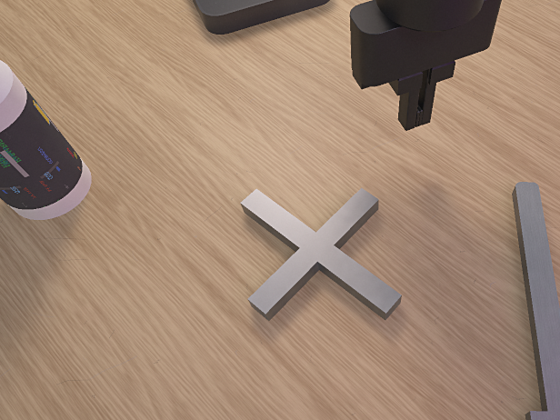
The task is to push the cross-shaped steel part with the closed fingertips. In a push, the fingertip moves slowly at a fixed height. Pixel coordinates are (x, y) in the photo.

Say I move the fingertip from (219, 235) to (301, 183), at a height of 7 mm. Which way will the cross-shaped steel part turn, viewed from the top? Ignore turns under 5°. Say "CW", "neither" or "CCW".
CW
